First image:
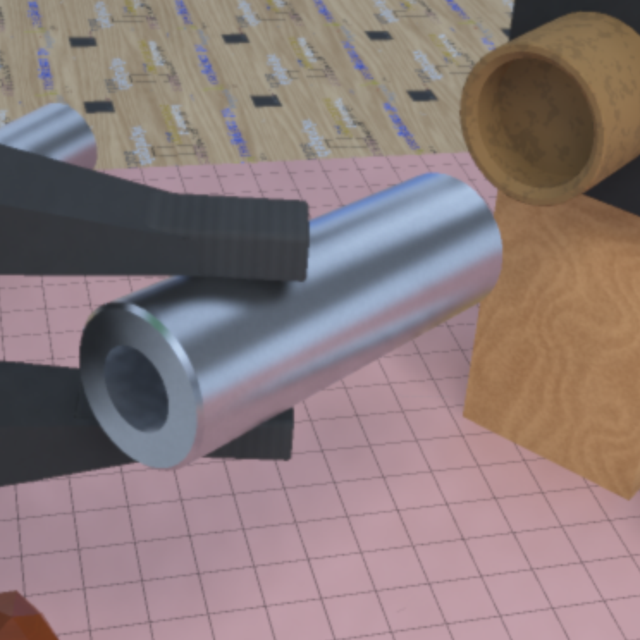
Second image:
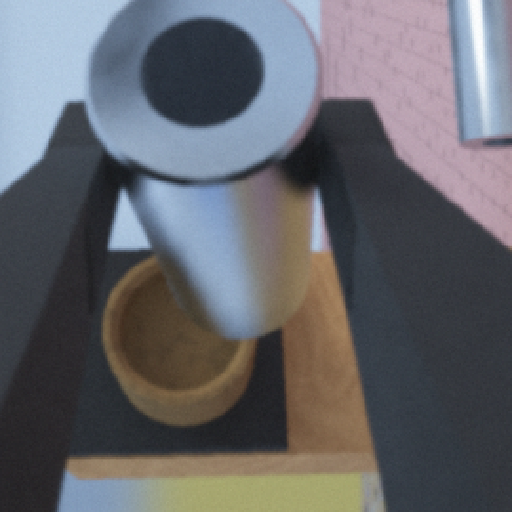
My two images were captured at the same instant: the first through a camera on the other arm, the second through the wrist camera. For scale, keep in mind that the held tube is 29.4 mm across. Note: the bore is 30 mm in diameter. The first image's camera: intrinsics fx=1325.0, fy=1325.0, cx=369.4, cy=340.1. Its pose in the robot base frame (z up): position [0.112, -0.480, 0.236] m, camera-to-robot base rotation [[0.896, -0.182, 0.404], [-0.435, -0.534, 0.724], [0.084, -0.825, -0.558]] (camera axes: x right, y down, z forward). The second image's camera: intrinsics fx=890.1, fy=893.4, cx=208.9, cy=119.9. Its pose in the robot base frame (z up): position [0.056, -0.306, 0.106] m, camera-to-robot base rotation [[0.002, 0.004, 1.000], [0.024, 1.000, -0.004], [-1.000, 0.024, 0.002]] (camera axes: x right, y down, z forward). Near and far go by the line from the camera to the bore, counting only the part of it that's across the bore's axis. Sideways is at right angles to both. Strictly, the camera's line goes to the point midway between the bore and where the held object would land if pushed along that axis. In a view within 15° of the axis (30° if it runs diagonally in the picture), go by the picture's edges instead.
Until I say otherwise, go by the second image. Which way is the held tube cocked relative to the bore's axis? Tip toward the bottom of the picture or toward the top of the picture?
up
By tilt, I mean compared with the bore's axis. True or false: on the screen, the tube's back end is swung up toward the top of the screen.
False
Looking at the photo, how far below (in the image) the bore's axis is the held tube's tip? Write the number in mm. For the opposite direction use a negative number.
-3
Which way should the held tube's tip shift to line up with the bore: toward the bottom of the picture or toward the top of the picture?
down
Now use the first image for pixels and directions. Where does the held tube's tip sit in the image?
(443, 241)
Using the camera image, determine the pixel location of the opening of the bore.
(529, 126)
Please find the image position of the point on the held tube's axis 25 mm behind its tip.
(368, 277)
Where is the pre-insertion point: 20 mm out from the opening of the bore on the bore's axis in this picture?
(480, 154)
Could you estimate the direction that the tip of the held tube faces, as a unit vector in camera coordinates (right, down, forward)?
[0.62, -0.33, 0.71]
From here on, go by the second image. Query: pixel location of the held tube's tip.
(239, 267)
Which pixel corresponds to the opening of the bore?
(179, 325)
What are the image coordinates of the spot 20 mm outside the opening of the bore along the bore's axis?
(176, 302)
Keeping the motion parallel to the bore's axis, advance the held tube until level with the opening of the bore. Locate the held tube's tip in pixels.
(236, 313)
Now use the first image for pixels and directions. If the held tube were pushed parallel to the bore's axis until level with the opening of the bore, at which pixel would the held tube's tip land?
(530, 186)
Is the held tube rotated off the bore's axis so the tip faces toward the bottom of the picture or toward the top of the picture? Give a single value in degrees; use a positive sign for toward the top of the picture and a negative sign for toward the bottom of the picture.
-4
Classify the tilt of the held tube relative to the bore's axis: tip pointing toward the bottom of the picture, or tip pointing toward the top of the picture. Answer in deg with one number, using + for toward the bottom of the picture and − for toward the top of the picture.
4
